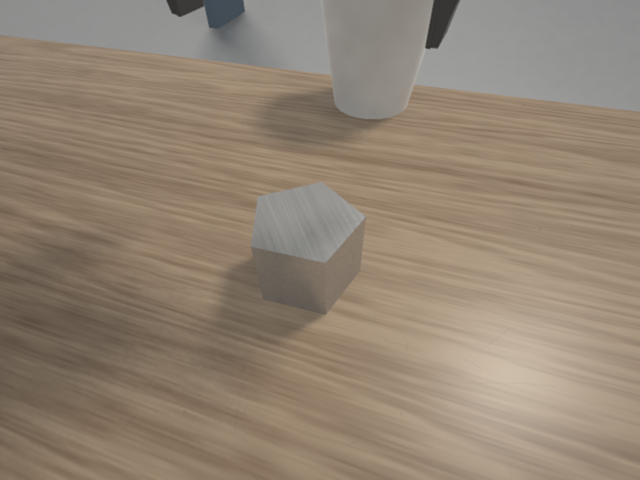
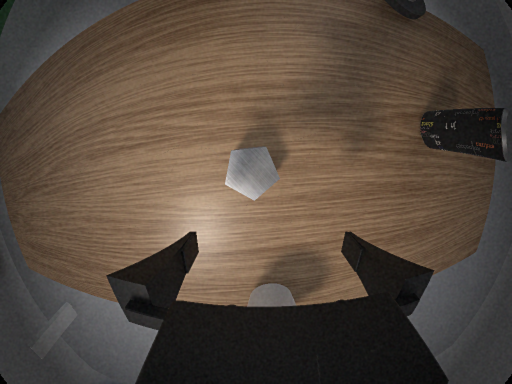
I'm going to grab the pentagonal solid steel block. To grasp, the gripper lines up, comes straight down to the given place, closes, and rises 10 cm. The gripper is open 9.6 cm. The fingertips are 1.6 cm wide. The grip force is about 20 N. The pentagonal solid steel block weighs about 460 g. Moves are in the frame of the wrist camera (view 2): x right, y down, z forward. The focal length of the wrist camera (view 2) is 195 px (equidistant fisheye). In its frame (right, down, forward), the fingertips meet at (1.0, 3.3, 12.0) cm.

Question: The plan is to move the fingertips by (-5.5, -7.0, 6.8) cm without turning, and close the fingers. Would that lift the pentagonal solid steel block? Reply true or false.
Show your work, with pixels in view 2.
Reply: Open fingertips: (167, 156) and (259, 154)
Their height above the table: 1.5 cm
Way in: a finger hits the pentagonal solid steel block at (260, 147).
Answer: false
